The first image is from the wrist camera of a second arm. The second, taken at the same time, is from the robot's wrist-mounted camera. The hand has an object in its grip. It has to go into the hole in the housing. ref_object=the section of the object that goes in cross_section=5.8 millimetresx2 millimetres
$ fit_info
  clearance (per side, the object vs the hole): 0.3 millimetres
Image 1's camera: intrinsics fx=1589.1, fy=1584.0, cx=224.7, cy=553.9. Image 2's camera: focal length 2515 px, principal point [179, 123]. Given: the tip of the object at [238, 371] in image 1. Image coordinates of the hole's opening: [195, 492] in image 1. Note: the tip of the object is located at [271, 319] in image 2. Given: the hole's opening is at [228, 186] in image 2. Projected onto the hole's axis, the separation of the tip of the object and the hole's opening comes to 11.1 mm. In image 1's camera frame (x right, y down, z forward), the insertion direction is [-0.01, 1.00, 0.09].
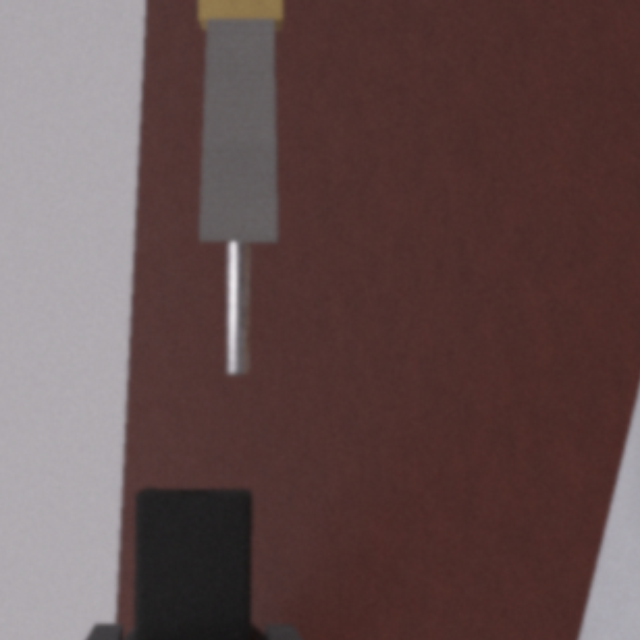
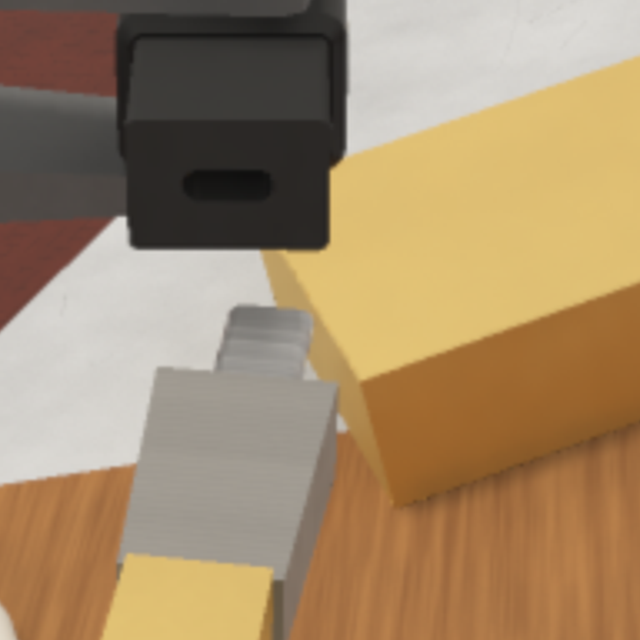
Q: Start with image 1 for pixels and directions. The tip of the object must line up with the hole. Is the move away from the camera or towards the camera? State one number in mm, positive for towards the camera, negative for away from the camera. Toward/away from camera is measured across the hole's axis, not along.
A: 3.0

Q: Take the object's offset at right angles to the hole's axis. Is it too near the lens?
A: No

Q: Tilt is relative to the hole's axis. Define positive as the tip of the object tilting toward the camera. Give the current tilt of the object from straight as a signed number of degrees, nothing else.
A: -7

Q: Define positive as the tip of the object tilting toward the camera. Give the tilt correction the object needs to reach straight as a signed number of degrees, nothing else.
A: 7

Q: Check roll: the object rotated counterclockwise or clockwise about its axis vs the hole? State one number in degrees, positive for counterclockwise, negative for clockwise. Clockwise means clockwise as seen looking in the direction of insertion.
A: -1

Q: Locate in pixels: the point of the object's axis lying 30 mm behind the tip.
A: [241, 33]

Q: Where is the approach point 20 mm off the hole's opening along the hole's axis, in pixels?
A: [197, 271]

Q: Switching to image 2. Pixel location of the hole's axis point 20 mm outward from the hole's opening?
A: [222, 343]

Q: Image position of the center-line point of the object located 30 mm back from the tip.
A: [201, 605]

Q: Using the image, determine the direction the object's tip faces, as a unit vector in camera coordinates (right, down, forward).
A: [0.16, -0.46, 0.87]

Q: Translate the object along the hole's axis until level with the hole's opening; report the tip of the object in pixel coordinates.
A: [272, 233]

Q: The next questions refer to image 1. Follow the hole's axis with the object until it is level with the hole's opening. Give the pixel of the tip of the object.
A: [236, 491]
